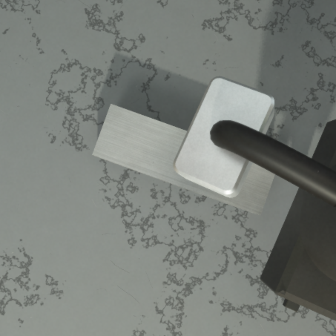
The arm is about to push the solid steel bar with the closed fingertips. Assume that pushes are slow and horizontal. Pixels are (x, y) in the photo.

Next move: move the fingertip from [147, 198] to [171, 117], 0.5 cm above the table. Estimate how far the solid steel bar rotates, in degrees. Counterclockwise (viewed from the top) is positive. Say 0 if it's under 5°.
-46

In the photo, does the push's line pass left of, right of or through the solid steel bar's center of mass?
Left of it
